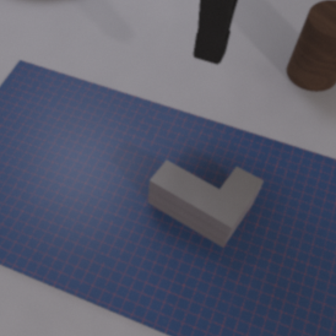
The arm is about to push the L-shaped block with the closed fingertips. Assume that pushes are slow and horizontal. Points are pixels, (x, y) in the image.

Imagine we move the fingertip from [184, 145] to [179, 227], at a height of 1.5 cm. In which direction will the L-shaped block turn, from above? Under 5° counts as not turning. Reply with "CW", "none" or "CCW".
CCW
